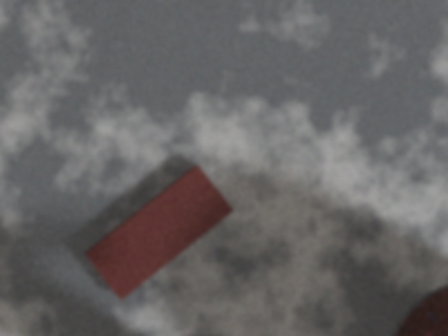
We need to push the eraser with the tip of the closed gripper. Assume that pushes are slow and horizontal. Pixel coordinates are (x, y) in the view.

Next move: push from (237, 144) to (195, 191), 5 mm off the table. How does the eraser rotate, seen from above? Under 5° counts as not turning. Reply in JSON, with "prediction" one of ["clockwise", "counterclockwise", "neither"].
{"prediction": "neither"}
